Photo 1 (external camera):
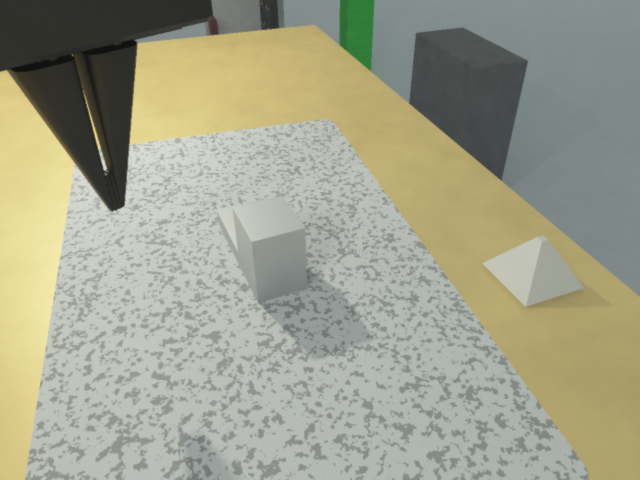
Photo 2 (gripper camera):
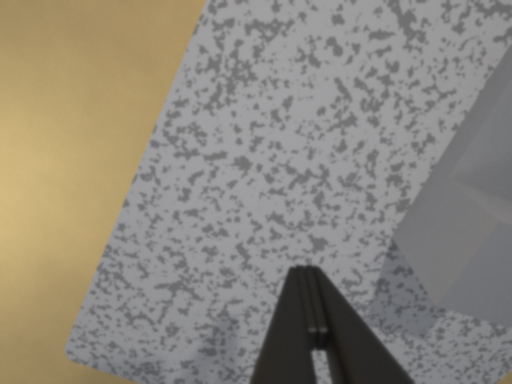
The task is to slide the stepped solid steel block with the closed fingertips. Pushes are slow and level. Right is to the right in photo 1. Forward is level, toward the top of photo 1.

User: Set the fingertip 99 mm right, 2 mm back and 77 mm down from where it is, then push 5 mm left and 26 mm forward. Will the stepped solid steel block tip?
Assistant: No.
